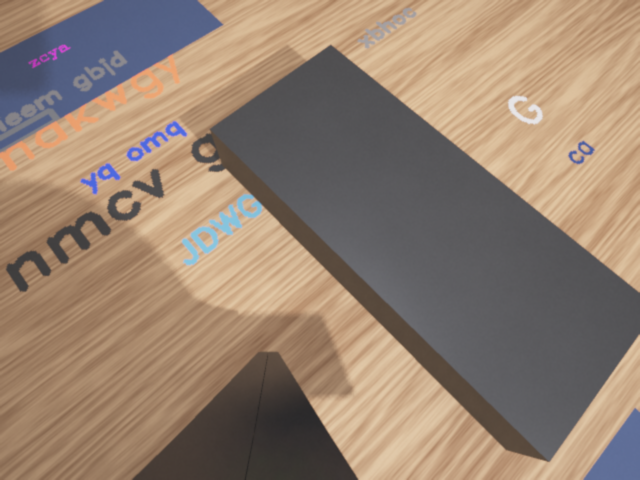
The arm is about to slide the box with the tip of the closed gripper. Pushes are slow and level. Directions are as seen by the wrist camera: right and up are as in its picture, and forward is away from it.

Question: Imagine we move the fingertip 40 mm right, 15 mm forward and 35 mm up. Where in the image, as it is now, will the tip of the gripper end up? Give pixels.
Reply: [398, 233]

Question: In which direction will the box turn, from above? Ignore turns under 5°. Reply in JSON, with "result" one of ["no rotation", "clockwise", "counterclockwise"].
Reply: {"result": "no rotation"}
